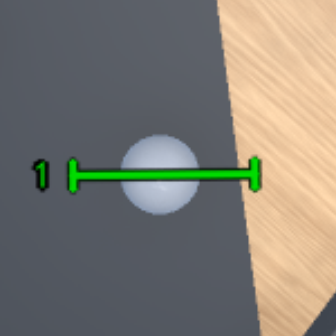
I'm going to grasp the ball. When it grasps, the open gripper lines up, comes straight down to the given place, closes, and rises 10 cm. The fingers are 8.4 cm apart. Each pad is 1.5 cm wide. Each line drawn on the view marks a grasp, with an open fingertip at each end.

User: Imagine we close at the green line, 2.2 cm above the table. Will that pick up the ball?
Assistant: Yes.
